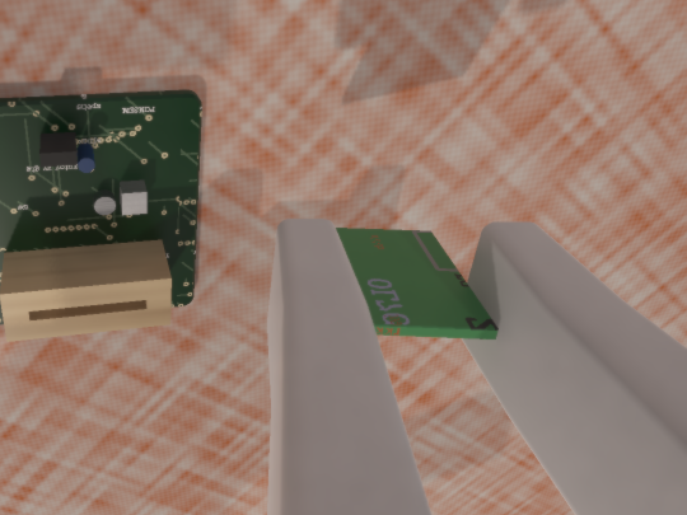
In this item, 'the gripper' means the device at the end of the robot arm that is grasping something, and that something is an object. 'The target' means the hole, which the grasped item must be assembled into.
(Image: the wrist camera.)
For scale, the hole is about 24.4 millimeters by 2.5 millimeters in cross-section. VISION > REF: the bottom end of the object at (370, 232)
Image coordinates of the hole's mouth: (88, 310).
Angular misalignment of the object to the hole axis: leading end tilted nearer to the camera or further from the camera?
Further

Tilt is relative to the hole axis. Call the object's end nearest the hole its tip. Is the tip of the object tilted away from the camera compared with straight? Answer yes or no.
yes

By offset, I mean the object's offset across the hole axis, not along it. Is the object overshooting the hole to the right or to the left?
right

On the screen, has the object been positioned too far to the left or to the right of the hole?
It has been positioned too far to the right.

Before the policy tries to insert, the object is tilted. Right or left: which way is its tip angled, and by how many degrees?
Right, 9 degrees

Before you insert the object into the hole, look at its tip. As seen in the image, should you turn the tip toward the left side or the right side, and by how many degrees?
The left side, 9 degrees
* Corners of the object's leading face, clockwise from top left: (311, 226), (430, 230), (428, 239), (310, 235)
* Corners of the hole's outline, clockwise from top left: (28, 311), (146, 299), (146, 309), (29, 320)
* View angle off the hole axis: 42°
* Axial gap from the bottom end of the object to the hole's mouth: 4.5 mm
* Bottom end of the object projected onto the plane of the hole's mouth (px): (360, 220)
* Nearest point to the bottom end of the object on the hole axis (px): (89, 325)
